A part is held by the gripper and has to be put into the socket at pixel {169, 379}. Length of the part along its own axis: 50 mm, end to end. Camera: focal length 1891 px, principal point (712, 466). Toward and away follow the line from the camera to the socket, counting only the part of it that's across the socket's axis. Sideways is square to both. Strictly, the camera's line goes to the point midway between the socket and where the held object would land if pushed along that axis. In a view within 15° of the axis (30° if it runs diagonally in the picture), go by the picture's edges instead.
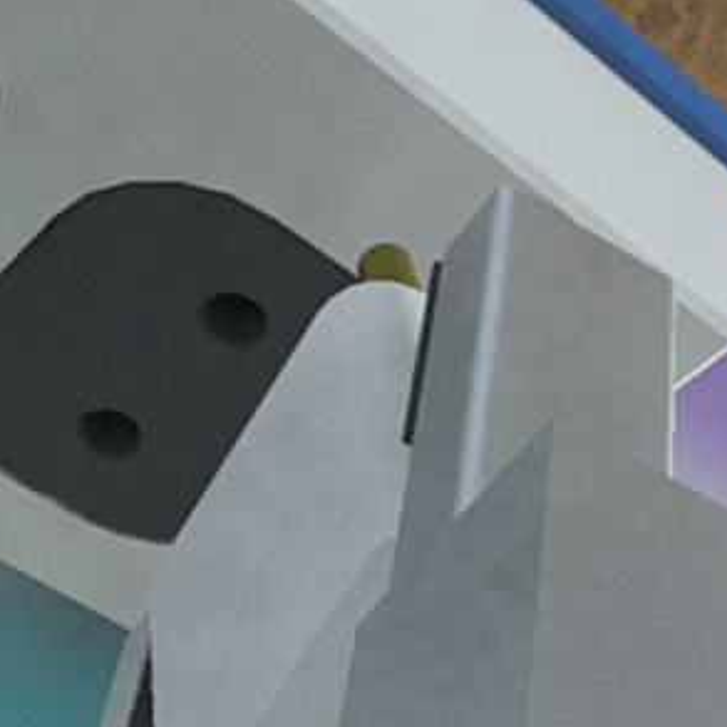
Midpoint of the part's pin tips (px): (324, 359)
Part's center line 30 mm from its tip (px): (367, 580)
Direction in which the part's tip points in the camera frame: [-0.26, -0.54, 0.80]
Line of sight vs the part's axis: 30.0 degrees
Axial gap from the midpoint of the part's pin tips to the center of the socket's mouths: 1.09 cm
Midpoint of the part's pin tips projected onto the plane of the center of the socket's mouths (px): (343, 274)
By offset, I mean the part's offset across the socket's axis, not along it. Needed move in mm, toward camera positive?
-16.9 mm
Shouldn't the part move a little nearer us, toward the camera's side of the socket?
No
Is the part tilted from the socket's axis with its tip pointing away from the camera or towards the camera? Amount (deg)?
Away, 14.8 degrees
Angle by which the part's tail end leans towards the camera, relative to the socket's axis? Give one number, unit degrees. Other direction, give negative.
14.8
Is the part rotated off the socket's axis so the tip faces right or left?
Left
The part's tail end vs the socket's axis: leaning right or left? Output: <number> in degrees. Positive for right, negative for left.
10.5
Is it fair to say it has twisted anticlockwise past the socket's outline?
Yes
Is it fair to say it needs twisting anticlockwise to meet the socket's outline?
No
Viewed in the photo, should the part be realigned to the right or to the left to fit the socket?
Left
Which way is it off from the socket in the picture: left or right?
Right
